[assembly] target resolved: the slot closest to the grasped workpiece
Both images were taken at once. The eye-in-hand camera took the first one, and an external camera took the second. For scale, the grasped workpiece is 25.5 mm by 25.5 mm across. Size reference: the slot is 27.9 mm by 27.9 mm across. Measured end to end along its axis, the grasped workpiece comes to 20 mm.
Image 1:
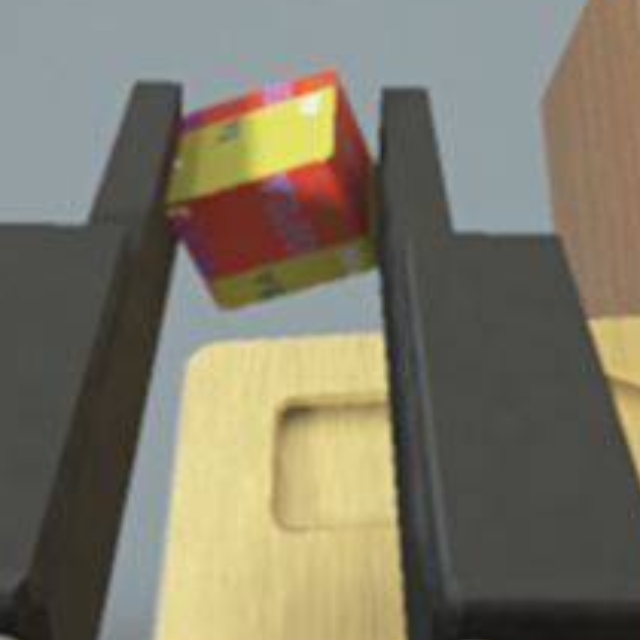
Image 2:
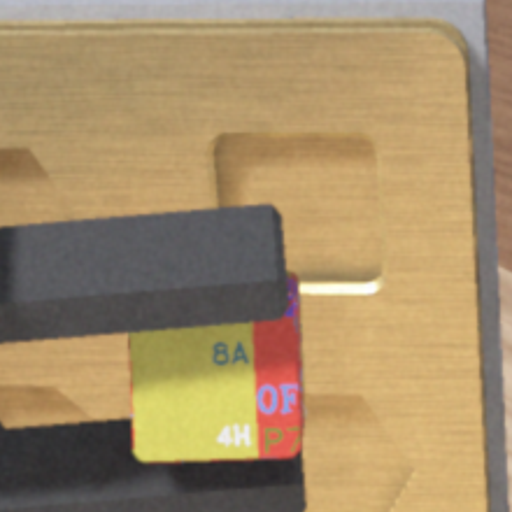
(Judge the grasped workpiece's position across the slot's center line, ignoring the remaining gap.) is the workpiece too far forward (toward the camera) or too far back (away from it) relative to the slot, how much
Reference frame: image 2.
too far forward, 2.2 mm

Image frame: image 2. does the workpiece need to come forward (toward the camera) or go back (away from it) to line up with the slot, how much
back, 2.2 mm

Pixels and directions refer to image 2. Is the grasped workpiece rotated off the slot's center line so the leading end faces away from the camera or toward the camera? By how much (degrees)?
Away, 18°

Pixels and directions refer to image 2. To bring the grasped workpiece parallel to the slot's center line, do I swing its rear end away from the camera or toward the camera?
Away

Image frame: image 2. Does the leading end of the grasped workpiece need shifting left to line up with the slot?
No

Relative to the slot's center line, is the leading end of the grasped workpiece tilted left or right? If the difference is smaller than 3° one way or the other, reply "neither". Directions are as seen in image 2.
neither

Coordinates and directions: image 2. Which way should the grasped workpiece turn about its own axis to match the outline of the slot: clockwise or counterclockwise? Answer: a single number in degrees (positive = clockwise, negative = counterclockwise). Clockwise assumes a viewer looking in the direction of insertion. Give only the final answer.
0
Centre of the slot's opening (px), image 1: (351, 456)
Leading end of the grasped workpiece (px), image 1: (302, 239)
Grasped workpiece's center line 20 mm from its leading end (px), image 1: (251, 133)
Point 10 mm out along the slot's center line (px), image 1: (348, 423)
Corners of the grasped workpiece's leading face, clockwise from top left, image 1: (233, 214), (380, 169), (383, 269), (216, 316)
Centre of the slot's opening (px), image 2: (297, 213)
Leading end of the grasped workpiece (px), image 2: (221, 352)
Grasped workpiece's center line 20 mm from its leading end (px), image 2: (214, 377)
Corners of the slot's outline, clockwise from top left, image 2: (210, 138), (374, 137), (383, 287), (223, 286)
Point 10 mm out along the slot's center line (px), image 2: (288, 238)
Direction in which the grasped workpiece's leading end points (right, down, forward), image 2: [0.04, -0.22, 0.98]
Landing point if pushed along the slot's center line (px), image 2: (280, 194)
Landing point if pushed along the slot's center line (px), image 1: (333, 470)
